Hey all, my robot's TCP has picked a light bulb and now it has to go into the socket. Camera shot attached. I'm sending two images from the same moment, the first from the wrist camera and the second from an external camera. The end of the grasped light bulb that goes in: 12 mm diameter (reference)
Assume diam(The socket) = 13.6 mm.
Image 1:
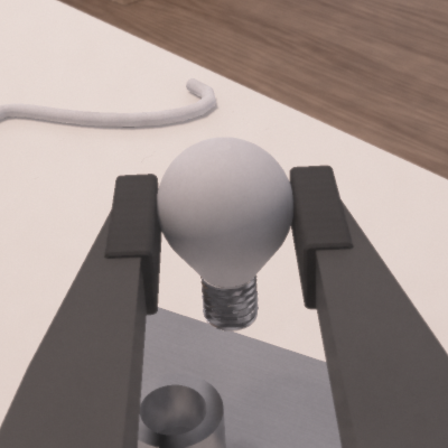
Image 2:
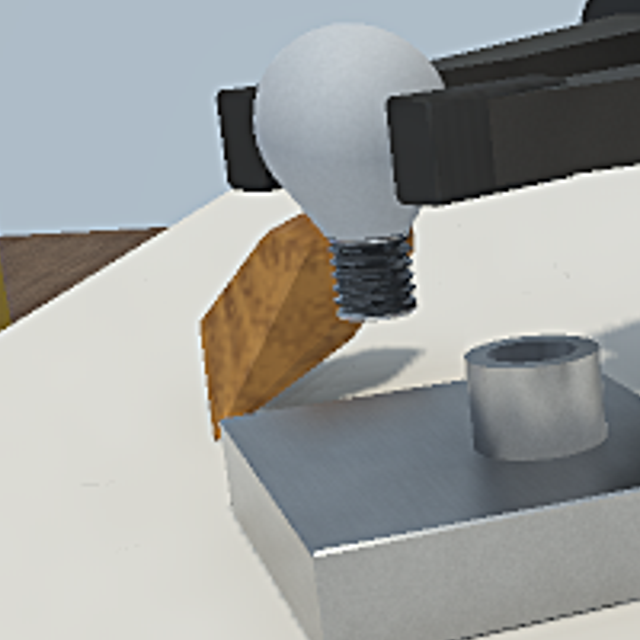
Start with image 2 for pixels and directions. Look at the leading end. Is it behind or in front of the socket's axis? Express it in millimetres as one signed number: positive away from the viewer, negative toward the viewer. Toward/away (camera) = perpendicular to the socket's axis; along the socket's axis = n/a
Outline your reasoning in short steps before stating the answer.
Image 2: leading end at [377, 312], socket at [532, 351]
Image 1: leading end at [230, 314], socket at [173, 409]
Let g be the gap along the axis, d the offset away from image 2's camera, and s the offset to the right in image 2
s ≈ -21.9 mm
In image 2 it looks 7.5 mm out along the axis: 0.97 g + 0.24 d + 0.01 s = 7.5
In image 1 it looks 18.1 mm out along the axis: 0.71 g - 0.53 d - 0.47 s = 18.1
Solving: g = 8.7 mm, d = -3.1 mm
=> -3.1

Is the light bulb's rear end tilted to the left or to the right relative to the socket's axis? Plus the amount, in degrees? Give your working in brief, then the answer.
Leading end at [377, 312]
30 mm back along its center line: [352, 106]
If it were straight, that would be at [352, 106]
The difference has a component of 0.0 px to the left
At about 7.29 px/mm, that's 0.0 / 7.29 = 0.0 mm
Its rear end leans asin(0.0 / 30) = 0° that way
=> 0°

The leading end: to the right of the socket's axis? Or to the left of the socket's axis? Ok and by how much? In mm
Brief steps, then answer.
Leading end at [377, 312], socket at [532, 351]
Gap along the axis ≈ 8.7 mm
Pushed straight in, it lands at [384, 370]
Its miss has a component of 148.9 px to the left
Scale that way ≈ 6.81 px/mm
Offset = 148.9 / 6.81 = 21.9 mm
=> 21.9 mm left
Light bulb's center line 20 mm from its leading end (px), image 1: [226, 237]
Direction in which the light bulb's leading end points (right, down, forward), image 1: [0.09, 0.89, 0.45]
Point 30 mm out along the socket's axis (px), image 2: [513, 153]
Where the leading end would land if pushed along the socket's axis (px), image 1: [232, 345]
